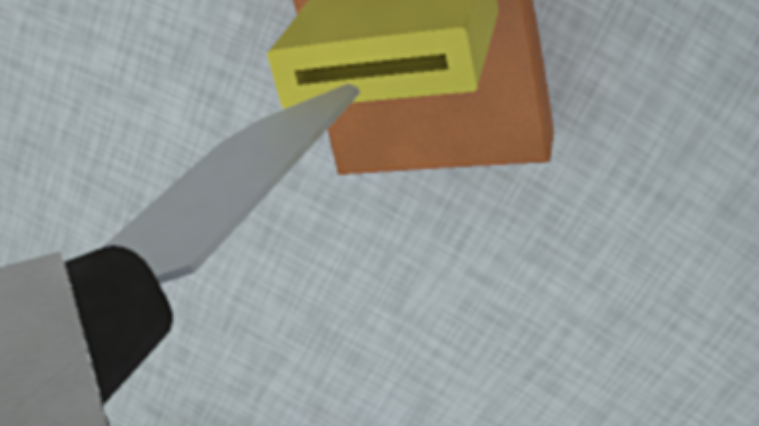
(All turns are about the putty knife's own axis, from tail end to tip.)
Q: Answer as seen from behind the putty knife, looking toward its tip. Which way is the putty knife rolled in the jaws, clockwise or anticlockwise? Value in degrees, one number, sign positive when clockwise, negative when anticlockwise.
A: -20
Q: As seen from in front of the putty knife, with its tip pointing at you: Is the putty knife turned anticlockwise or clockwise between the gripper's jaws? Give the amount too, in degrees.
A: 20° clockwise
